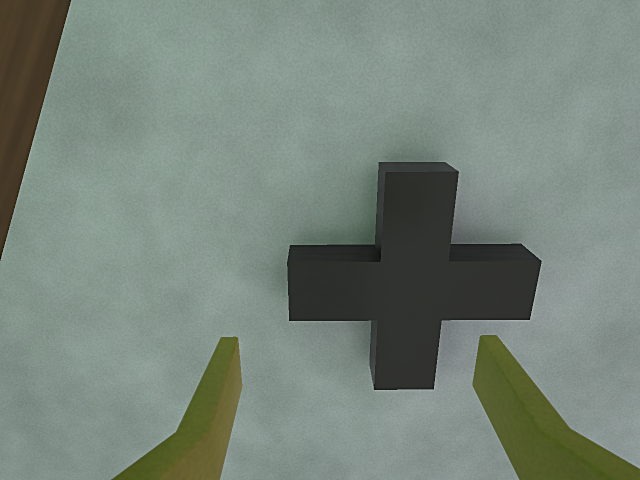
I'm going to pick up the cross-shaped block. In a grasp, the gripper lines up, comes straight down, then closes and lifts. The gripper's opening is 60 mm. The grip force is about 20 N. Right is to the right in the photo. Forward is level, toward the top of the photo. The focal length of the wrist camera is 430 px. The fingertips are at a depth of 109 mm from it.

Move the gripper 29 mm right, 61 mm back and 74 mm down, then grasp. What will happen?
It's held firmly, and lifts cleanly.
